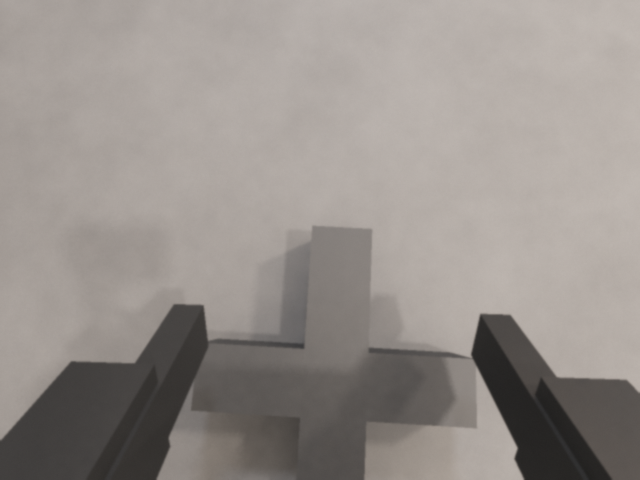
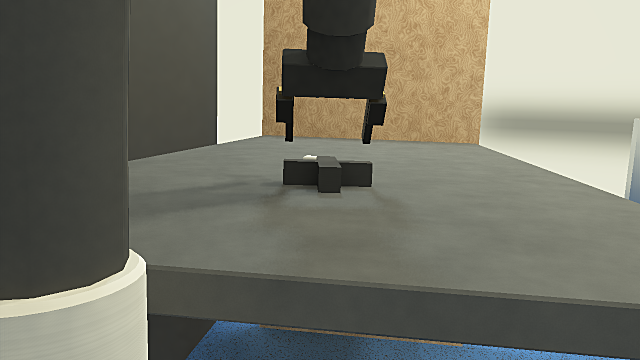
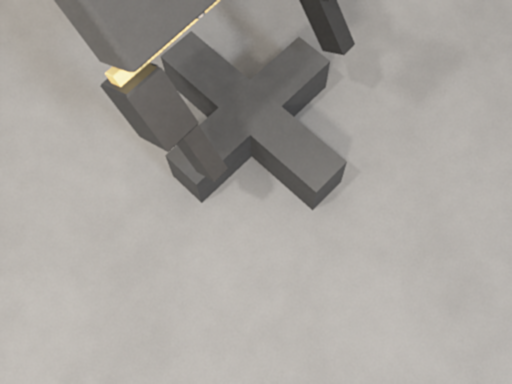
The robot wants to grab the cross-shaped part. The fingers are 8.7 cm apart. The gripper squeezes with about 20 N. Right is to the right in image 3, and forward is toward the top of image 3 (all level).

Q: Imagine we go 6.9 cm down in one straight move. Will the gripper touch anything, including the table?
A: Yes.
